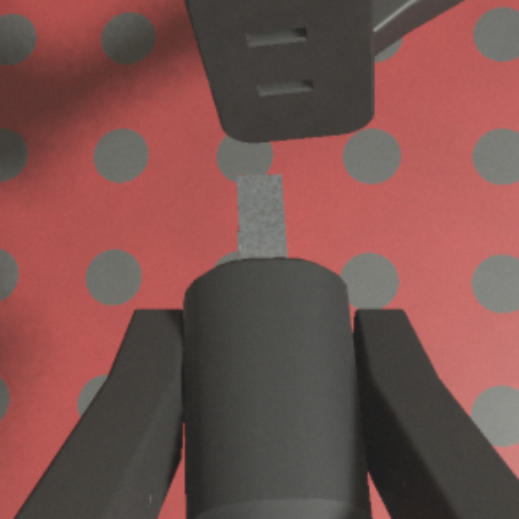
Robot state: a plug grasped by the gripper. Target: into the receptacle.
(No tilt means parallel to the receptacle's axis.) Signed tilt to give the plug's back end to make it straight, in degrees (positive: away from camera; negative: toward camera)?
+14.0°
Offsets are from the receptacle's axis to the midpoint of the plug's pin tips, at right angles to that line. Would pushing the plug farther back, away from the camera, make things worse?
Yes
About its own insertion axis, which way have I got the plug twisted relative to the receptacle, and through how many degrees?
Clockwise, through 7.6 degrees.
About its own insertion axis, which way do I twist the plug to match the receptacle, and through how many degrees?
Counterclockwise, through 7.6 degrees.
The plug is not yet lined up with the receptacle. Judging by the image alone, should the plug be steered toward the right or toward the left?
Toward the right
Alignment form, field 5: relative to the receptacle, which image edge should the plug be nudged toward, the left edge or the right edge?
Right edge
